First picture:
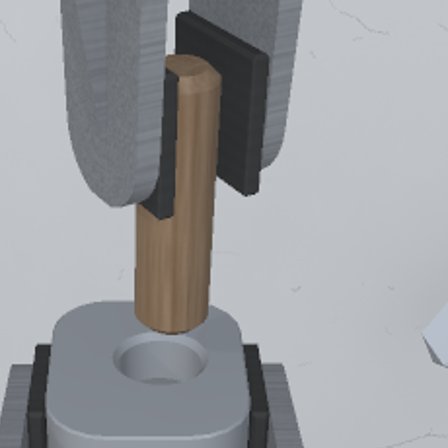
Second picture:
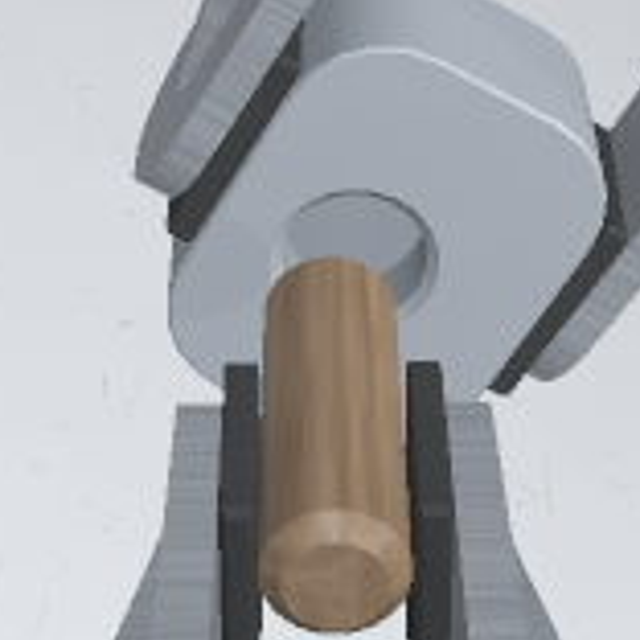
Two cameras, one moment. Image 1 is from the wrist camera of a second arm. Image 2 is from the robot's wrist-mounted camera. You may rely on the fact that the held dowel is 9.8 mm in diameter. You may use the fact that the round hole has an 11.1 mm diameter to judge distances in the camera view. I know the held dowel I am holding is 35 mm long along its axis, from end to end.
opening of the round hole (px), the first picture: (160, 357)
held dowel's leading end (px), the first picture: (171, 320)
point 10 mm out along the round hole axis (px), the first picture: (161, 292)
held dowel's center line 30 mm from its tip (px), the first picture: (178, 106)
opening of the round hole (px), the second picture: (354, 264)
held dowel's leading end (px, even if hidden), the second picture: (330, 304)
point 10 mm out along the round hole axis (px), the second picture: (356, 336)
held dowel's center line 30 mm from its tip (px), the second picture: (334, 540)
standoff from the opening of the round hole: 4.9 mm
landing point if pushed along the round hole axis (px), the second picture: (329, 270)
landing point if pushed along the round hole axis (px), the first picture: (170, 351)
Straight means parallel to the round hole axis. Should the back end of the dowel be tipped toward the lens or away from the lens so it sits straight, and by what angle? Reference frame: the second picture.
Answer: Away from the lens, 2°
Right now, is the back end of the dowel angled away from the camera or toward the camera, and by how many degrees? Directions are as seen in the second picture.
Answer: Toward the camera, 2 degrees
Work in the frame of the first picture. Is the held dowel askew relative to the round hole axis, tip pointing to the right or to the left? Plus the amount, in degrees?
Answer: left, 1°
